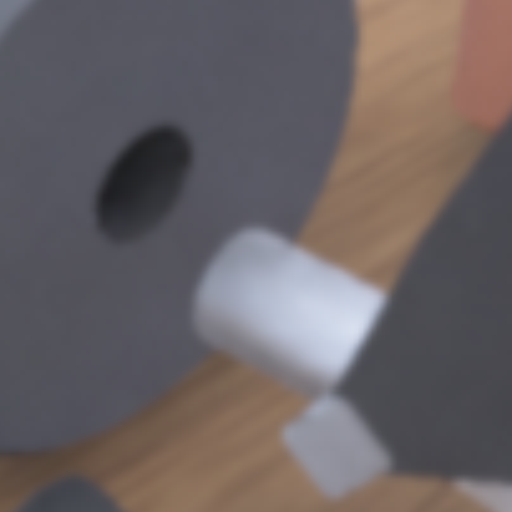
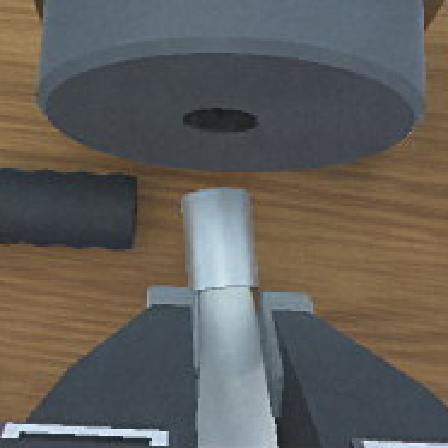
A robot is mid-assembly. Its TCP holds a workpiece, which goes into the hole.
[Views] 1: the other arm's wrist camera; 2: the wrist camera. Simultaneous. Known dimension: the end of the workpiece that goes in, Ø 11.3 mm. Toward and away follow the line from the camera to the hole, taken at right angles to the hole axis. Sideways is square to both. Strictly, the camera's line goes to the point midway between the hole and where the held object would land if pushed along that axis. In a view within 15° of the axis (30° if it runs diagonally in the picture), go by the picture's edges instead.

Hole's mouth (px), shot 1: (144, 185)
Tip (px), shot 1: (229, 282)
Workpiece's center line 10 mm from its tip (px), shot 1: (319, 331)
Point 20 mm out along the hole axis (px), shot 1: (303, 291)
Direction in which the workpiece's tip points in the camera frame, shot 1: [-0.78, -0.41, 0.47]
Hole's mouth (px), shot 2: (220, 121)
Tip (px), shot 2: (215, 195)
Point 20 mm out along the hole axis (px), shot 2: (216, 240)
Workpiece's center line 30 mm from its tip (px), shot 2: (232, 380)
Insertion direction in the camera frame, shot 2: [0.05, -0.96, 0.28]
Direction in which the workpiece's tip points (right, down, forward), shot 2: [-0.08, -0.96, 0.26]
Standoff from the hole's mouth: 11.4 mm
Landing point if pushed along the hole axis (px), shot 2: (217, 129)
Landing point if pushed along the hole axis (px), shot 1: (143, 223)
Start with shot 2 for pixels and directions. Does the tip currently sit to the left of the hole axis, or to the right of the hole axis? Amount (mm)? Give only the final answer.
Left, 0.4 mm
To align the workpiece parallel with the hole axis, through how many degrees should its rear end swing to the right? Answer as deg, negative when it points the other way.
-7
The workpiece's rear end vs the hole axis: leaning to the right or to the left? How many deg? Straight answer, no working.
Right, 7°
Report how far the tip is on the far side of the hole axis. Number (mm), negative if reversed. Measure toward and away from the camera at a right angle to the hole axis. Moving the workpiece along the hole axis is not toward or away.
4.6
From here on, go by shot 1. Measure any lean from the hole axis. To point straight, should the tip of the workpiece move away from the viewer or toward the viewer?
away
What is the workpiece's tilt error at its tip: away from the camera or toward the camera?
The tip is off by 5° toward the camera.
